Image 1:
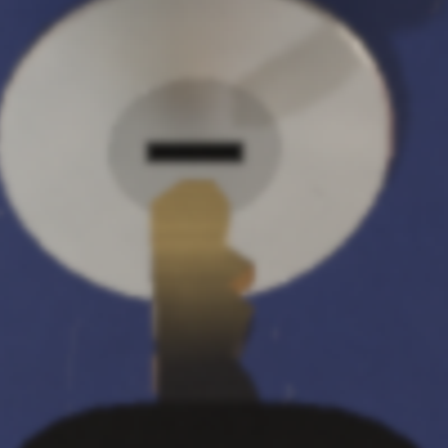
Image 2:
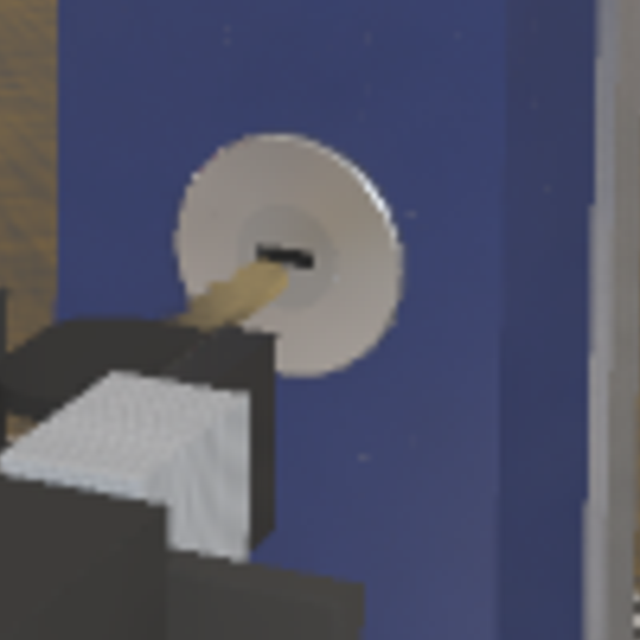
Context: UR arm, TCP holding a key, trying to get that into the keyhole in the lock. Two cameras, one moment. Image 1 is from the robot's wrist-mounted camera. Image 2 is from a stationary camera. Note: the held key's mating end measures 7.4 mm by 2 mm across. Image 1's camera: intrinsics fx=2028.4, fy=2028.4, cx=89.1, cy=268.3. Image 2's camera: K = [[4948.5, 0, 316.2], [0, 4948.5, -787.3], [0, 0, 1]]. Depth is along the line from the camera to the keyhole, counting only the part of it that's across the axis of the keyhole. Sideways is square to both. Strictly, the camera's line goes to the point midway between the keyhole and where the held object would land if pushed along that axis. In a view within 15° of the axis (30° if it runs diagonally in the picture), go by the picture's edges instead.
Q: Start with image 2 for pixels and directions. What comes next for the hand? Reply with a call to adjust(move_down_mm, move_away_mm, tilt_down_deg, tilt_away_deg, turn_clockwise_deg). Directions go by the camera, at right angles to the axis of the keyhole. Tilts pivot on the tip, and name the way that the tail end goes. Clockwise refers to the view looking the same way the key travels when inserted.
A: adjust(0.0, 0.0, 0, 0, 0)
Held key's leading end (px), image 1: (197, 189)
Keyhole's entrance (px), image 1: (194, 151)
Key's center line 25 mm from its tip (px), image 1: (214, 411)
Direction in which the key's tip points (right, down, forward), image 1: [0.00, -0.61, 0.79]
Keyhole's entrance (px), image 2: (286, 256)
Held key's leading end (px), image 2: (269, 269)
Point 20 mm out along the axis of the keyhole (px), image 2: (217, 307)
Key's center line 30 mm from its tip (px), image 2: (163, 348)
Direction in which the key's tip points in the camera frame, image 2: [0.40, -0.11, 0.91]
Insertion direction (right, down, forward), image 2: [0.40, -0.11, 0.91]
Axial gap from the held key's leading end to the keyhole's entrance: 4.9 mm
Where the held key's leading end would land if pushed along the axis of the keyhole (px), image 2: (285, 256)
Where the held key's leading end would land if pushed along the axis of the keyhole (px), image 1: (194, 151)
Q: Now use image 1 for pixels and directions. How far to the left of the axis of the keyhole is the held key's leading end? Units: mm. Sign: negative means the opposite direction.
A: 0.0
